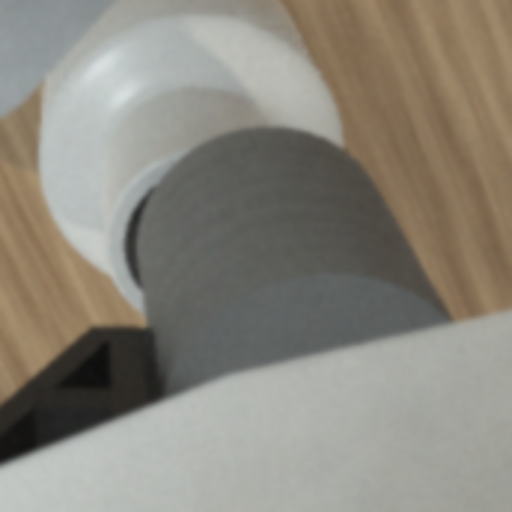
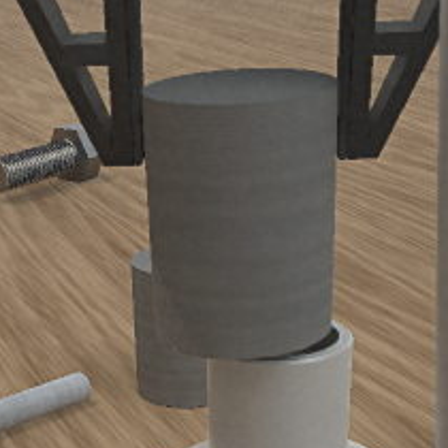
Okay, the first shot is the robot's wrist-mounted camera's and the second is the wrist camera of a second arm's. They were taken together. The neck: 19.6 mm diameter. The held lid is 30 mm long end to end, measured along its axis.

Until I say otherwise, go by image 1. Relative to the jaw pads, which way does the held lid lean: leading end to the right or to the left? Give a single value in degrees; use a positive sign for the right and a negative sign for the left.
-1
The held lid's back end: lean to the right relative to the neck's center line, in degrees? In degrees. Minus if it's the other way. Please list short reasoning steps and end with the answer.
Leading end at (262, 242)
20 mm back along its center line: (298, 350)
If it were straight, that would be at (294, 352)
The difference has a component of 4.1 px to the right
At about 12.68 px/mm, that's 4.1 / 12.68 = 0.3 mm
Its back end leans asin(0.3 / 20) = 1° that way, so its leading end points to the left
Answer: +1
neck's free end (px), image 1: (208, 244)
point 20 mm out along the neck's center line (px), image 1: (230, 352)
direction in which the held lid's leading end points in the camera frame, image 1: [-0.02, -0.34, 0.94]
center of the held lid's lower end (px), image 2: (243, 327)
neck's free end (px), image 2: (279, 335)
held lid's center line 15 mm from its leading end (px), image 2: (241, 212)
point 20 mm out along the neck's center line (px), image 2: (282, 180)
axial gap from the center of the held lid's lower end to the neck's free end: 1.4 mm
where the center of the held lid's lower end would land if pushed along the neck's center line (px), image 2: (243, 338)
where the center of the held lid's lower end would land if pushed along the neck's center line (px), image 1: (260, 236)
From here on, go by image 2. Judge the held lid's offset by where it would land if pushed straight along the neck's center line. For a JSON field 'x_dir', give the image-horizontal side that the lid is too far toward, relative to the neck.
left
